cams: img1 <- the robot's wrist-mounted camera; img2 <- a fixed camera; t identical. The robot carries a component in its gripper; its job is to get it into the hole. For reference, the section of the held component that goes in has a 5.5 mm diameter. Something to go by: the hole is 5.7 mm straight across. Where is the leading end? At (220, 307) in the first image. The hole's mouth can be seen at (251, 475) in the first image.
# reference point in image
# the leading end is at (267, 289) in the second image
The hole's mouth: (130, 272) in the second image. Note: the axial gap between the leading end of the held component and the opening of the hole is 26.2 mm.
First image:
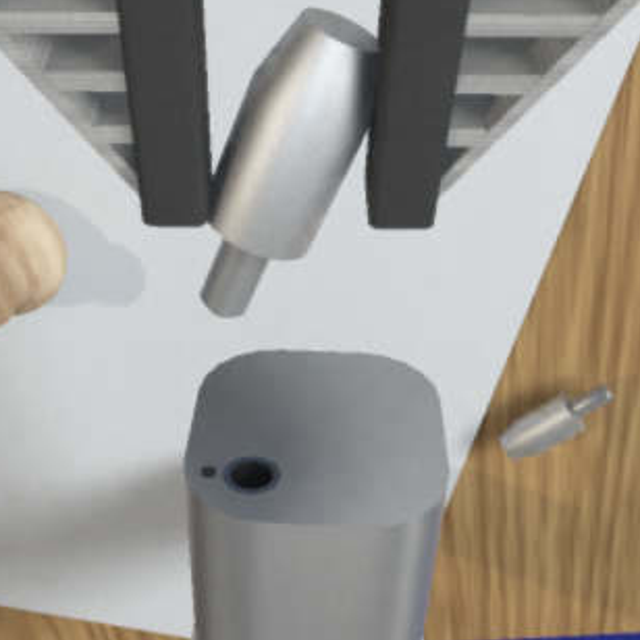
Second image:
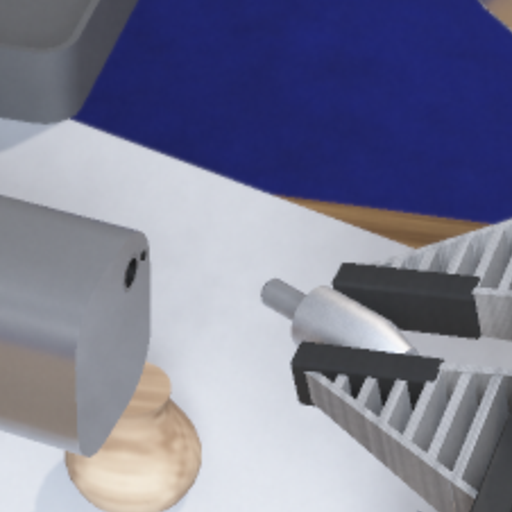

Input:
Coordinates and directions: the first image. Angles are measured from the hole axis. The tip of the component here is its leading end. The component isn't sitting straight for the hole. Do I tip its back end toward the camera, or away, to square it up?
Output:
Away

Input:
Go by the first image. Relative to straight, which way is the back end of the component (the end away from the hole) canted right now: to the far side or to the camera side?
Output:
Camera side

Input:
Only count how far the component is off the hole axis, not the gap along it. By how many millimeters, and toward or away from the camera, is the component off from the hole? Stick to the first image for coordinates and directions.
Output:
1 mm toward the camera.

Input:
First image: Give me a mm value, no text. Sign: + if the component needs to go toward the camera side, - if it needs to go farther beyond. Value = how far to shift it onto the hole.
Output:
-1

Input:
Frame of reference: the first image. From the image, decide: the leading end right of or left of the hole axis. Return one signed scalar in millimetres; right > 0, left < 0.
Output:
-3

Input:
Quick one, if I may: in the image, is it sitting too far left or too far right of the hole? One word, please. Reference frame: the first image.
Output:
left

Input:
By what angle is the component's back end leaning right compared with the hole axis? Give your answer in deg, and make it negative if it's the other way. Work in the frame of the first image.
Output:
+22
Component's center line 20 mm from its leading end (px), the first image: (290, 148)
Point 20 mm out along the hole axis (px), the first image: (250, 346)
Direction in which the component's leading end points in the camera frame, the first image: [-0.37, 0.69, 0.62]
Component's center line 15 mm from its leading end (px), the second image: (330, 325)
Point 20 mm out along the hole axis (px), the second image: (230, 299)
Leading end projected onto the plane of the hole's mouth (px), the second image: (137, 255)
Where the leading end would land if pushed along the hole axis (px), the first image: (226, 483)
